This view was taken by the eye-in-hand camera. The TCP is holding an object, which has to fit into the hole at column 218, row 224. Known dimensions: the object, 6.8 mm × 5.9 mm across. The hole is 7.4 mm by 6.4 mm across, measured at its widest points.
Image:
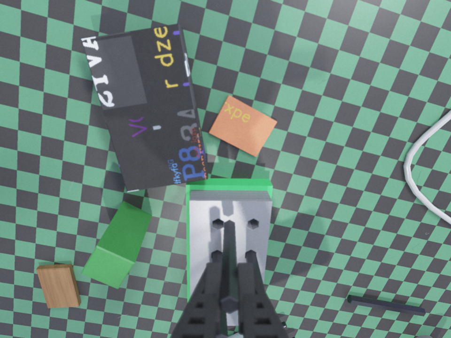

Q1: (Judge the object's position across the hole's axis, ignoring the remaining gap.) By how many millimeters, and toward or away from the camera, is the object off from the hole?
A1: 3.2 mm toward the camera.

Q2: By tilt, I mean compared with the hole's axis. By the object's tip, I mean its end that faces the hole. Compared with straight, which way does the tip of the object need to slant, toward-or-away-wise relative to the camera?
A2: Toward the camera

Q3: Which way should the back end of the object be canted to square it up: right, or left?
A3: It should be canted right.

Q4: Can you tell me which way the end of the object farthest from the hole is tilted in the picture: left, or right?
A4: Left

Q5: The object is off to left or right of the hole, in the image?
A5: Right
